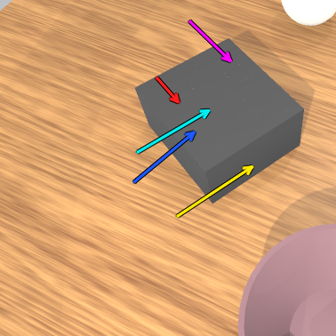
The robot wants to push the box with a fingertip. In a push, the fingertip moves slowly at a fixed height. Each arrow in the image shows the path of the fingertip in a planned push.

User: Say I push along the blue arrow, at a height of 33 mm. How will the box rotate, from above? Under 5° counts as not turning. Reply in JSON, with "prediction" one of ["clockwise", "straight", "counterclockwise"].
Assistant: {"prediction": "straight"}

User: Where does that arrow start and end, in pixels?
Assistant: From (134, 181) to (193, 132)
